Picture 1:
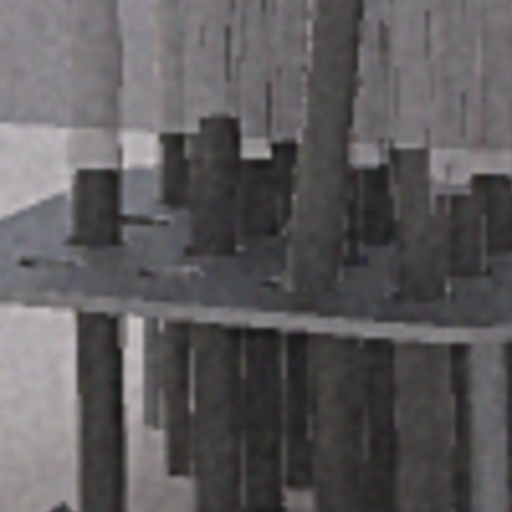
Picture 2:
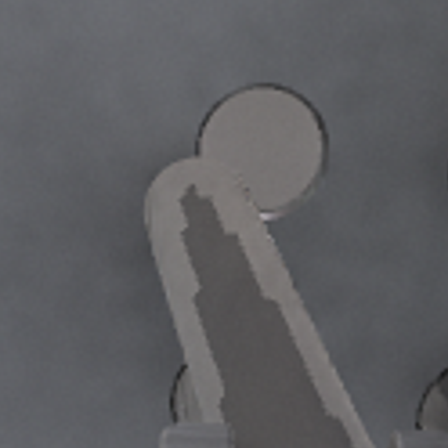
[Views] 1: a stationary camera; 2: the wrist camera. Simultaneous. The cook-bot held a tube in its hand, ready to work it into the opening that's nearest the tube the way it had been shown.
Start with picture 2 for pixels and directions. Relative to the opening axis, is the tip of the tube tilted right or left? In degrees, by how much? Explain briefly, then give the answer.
Tip at [196, 207]
50 mm back along its center line: [281, 427]
If it were straight, that would be at [248, 333]
The difference has a component of 37.5 px right
At about 18.23 px/mm, that's 37.5 / 18.23 = 2.1 mm
Its tail end leans asin(2.1 / 50) = 2° that way, so its tip points left
=> Left, 2°

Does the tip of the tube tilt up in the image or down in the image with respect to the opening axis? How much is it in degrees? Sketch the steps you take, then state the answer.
Tip at [196, 207]
50 mm back along its center line: [281, 427]
If it were straight, that would be at [248, 333]
The difference has a component of 95.4 px down in the image
At about 17.91 px/mm, that's 95.4 / 17.91 = 5.3 mm
Its tail end leans asin(5.3 / 50) = 6° that way, so its tip points up in the image
=> Up, 6°

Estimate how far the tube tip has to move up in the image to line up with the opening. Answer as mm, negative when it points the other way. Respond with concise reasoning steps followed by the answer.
Tip at [196, 207], opening at [262, 152]
Gap along the axis ≈ 0.6 mm
Pushed straight in, it lands at [195, 206]
Its miss has a component of 54.4 px down in the image
Scale that way ≈ 13.55 px/mm
Offset = 54.4 / 13.55 = 4.0 mm
=> 4.0
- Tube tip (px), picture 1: [312, 287]
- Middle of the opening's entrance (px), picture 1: [293, 283]
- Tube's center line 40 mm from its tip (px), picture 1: [338, 10]
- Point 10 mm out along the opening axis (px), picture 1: [292, 214]
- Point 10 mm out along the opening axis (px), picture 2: [273, 168]
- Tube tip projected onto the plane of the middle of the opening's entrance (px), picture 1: [312, 291]
